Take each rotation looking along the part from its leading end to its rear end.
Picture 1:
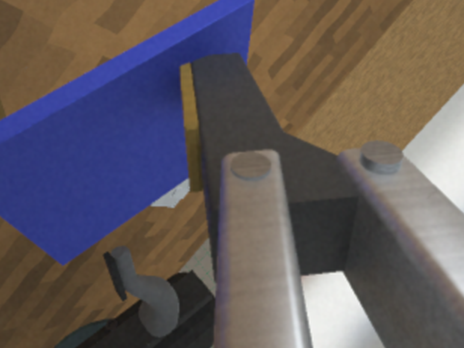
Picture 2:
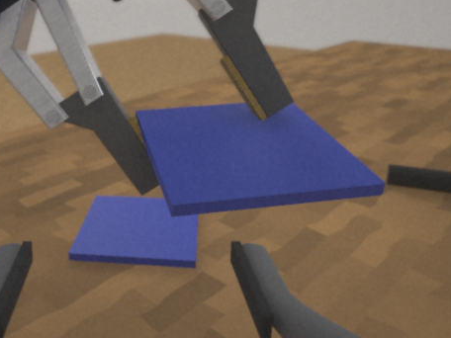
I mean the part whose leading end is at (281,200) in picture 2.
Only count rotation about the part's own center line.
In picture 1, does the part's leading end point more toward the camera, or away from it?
away

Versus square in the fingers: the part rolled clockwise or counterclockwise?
clockwise
